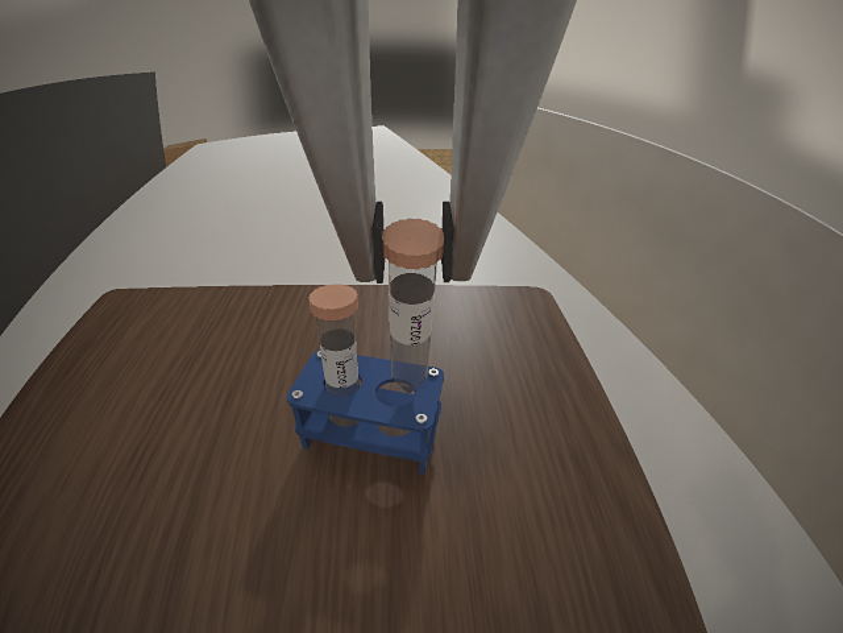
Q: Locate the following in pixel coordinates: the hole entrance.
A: (395, 392)
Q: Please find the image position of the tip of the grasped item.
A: (408, 389)
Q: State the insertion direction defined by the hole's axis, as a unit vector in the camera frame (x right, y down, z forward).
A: [-0.04, 0.83, 0.56]
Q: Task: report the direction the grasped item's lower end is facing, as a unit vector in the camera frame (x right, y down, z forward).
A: [-0.04, 0.68, 0.73]
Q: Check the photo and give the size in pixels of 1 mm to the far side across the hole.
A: 1.4
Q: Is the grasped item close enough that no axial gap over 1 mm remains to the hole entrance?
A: Yes
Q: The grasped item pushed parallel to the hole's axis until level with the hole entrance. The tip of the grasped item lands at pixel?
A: (408, 390)
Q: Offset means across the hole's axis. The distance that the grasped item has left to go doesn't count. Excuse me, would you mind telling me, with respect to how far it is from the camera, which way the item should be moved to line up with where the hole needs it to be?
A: Nearer the camera
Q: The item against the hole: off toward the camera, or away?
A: away
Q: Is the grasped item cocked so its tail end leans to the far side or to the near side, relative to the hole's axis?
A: Near side
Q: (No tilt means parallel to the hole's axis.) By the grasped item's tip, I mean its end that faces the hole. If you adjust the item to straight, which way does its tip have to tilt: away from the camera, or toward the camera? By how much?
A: Toward the camera, 13.1 degrees
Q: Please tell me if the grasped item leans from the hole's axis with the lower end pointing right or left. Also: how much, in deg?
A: Right, 0.1 degrees
